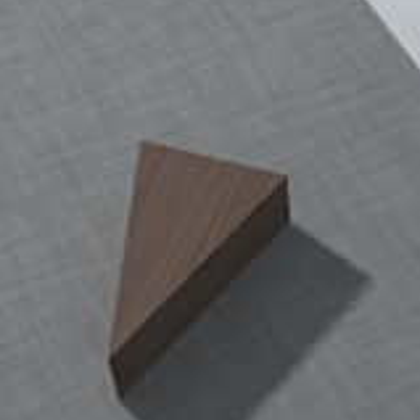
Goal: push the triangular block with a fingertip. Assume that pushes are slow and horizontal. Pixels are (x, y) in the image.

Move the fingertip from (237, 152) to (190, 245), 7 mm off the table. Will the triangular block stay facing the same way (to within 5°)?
Yes.
